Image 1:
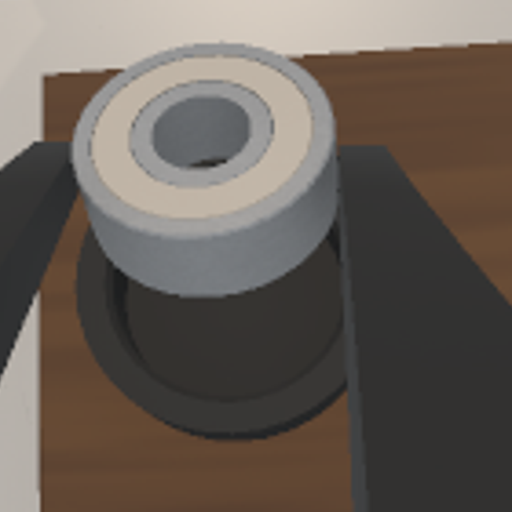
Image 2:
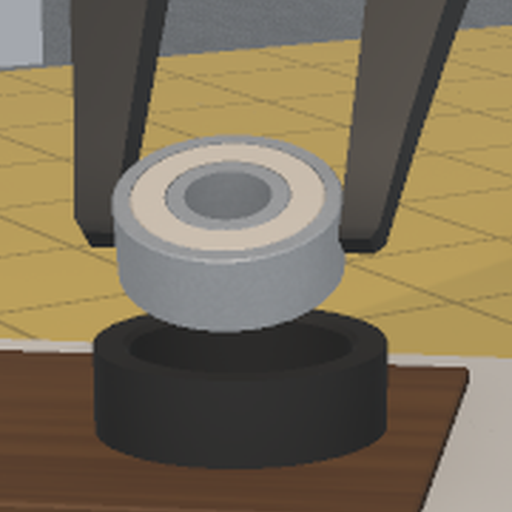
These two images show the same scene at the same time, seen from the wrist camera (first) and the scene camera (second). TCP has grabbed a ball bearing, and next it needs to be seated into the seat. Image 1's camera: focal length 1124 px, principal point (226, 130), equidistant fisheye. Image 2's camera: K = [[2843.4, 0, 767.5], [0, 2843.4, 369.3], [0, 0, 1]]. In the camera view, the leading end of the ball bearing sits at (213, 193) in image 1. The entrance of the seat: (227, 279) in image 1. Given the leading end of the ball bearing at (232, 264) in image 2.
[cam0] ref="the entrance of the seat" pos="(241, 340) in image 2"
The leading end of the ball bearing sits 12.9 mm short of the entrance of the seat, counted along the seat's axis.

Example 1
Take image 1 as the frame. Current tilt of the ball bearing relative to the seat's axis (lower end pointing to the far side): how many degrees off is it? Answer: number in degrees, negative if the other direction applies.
-21

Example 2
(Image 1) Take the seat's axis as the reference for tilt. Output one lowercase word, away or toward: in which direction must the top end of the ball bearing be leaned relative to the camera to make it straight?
toward

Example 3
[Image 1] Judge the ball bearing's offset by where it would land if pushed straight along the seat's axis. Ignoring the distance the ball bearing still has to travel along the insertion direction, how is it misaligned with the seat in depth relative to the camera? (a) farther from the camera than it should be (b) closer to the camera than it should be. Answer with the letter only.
a

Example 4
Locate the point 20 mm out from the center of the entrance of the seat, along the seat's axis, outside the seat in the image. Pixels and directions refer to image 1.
(212, 238)

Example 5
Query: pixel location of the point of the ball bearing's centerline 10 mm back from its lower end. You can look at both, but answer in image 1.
(202, 139)

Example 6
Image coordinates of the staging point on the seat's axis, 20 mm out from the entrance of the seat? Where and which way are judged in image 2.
(239, 201)

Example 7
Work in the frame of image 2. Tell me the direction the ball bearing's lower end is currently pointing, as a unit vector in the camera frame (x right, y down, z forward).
[-0.06, 0.79, 0.60]

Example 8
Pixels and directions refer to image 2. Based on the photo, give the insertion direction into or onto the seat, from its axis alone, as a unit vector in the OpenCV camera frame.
[-0.04, 0.96, 0.27]

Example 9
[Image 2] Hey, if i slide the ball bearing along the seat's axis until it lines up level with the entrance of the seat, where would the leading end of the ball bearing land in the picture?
(233, 355)

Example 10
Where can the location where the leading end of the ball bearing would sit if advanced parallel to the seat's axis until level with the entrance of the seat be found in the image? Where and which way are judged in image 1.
(223, 223)

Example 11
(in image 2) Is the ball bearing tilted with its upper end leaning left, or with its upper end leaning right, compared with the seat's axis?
Left

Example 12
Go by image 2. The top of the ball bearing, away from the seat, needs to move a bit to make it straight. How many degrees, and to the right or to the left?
2° to the right
